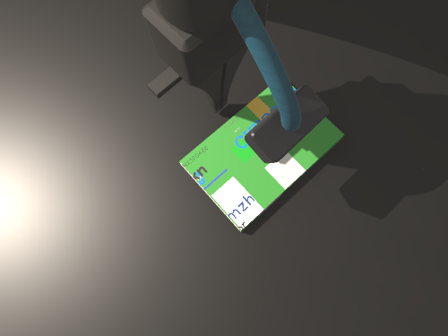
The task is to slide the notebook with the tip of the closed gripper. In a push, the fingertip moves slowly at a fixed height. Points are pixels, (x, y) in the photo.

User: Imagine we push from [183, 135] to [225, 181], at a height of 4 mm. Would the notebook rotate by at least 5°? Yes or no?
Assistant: Yes
